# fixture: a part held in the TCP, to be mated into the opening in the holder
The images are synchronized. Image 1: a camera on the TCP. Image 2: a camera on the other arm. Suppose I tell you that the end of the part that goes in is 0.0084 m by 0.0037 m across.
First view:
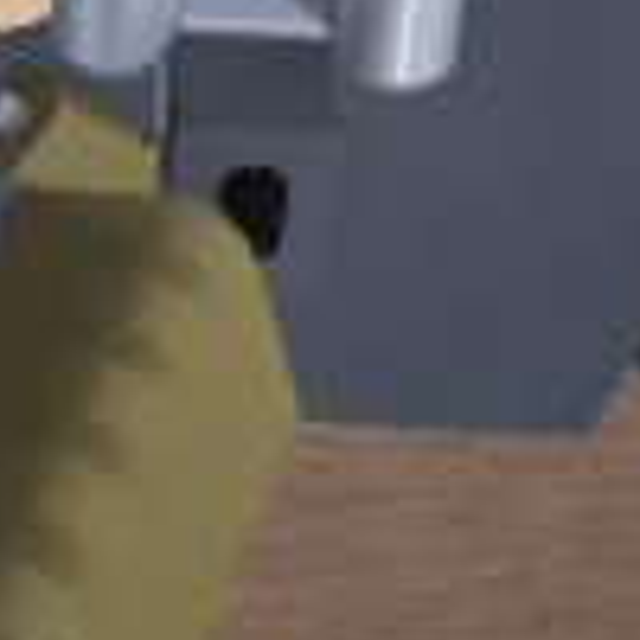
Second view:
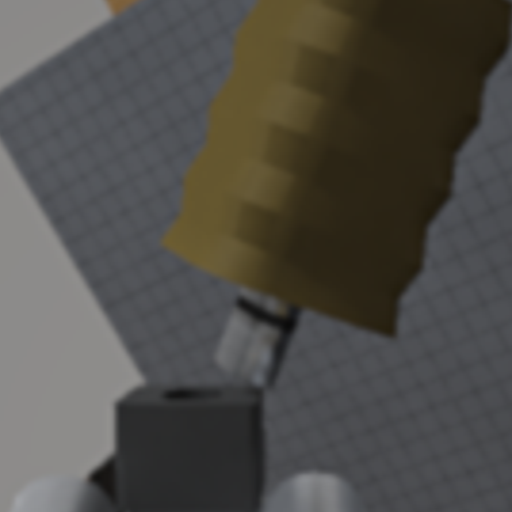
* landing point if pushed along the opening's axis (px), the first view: (187, 213)
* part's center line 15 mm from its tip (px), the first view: (100, 415)
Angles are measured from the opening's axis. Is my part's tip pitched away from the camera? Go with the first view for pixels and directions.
Yes.
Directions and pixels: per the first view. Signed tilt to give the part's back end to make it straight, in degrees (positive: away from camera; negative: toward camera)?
+4.0°
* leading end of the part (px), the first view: (188, 231)
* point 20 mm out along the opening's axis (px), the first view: (266, 496)
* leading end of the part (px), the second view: (243, 375)
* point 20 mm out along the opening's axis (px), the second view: (187, 148)
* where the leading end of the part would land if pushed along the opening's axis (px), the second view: (243, 393)
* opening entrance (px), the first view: (250, 215)
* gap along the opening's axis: 1.5 mm
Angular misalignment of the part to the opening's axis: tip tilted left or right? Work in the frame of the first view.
right
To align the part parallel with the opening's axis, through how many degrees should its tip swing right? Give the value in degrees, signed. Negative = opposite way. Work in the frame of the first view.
-21.1
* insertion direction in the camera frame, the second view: [0.01, 0.99, 0.17]
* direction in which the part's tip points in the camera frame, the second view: [-0.36, 0.92, 0.17]
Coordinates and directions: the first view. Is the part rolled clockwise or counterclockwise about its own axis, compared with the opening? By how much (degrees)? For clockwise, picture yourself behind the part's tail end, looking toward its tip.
20.5° counterclockwise
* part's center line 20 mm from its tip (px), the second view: (330, 145)
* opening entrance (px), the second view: (192, 394)
